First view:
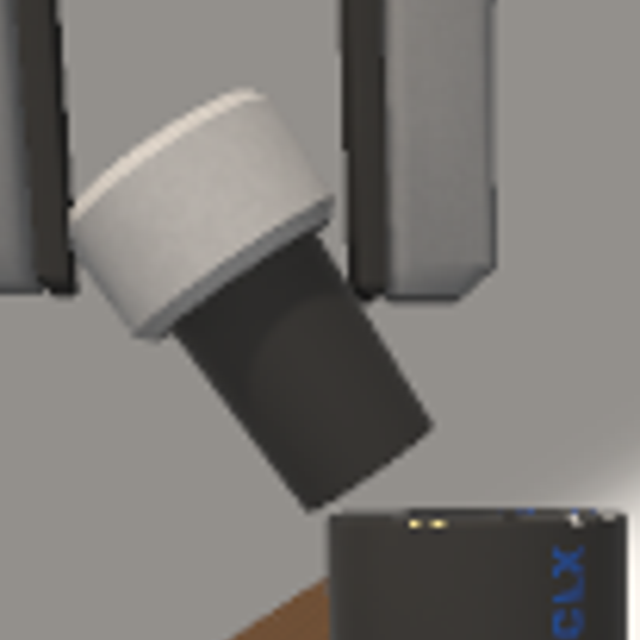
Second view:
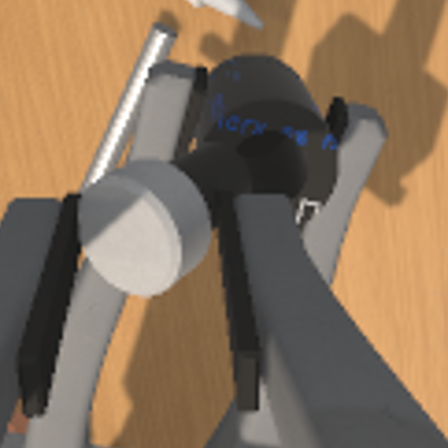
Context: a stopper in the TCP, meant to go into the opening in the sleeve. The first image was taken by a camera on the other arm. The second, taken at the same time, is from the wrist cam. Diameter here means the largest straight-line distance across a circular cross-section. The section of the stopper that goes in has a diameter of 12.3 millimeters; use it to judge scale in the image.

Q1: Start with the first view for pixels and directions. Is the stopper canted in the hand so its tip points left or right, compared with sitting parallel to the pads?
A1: right

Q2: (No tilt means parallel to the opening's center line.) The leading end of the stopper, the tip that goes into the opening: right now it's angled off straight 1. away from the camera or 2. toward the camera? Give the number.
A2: 1

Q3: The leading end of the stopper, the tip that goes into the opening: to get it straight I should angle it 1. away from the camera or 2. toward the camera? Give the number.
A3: 2

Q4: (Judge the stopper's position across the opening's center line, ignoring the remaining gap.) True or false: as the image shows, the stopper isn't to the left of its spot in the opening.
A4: False

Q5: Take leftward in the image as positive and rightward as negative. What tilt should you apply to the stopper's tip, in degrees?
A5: 32.9°

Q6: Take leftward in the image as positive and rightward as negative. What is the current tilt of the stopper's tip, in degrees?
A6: -32.9°

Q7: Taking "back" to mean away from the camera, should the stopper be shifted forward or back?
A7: back
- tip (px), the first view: (370, 469)
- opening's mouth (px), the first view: (477, 513)
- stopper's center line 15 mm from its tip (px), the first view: (248, 288)
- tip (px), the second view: (218, 177)
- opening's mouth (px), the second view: (267, 170)
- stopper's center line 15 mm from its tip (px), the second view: (164, 213)
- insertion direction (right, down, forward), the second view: [-0.02, -0.46, 0.89]
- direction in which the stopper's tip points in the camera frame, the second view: [0.53, -0.40, 0.74]
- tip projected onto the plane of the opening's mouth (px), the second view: (217, 169)
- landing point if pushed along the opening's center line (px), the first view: (371, 514)
